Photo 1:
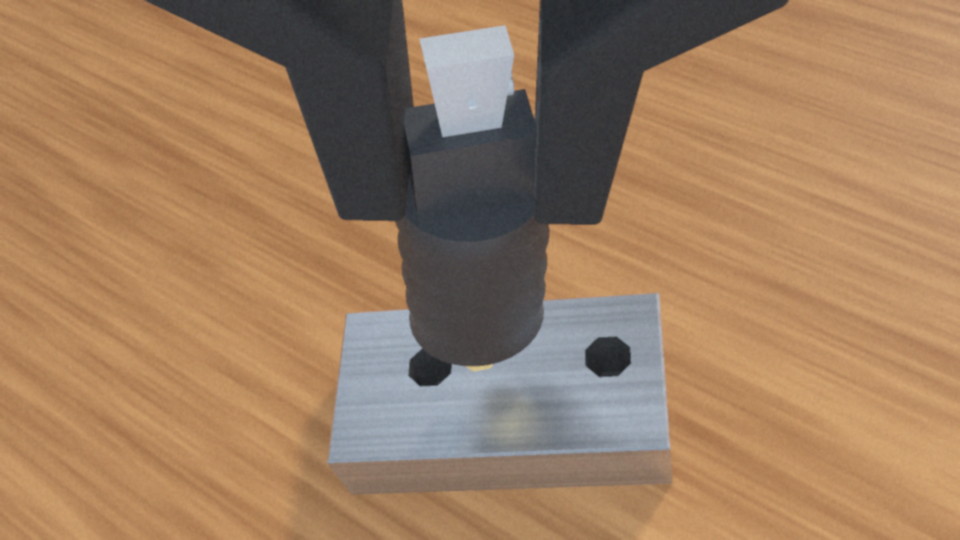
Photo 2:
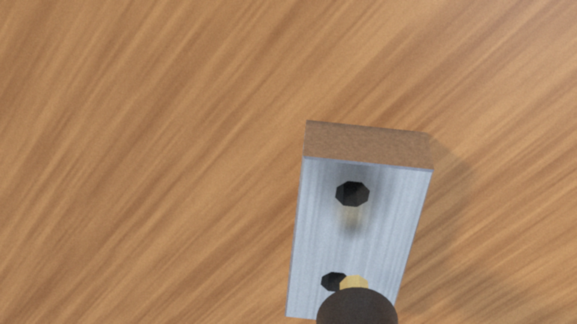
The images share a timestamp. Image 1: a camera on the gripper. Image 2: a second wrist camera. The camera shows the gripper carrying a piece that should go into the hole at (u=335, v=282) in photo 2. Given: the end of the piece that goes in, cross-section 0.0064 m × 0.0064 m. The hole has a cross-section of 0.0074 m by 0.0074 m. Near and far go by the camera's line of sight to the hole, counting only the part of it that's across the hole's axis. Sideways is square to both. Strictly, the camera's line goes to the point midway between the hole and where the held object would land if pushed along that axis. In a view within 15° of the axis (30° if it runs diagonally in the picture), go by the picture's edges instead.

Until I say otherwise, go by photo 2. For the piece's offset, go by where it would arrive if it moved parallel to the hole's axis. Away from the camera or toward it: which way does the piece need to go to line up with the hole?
away

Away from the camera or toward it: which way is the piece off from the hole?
toward

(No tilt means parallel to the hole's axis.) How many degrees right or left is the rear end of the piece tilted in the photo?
2.0° right.

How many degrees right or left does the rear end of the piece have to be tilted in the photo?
2.0° left.

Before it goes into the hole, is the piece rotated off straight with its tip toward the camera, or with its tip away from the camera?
It's rotated with its tip away from the camera.

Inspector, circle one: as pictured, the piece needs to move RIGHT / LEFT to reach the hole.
Left

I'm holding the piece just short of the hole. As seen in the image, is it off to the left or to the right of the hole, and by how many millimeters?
To the right, 4 mm

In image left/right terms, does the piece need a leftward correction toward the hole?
Yes
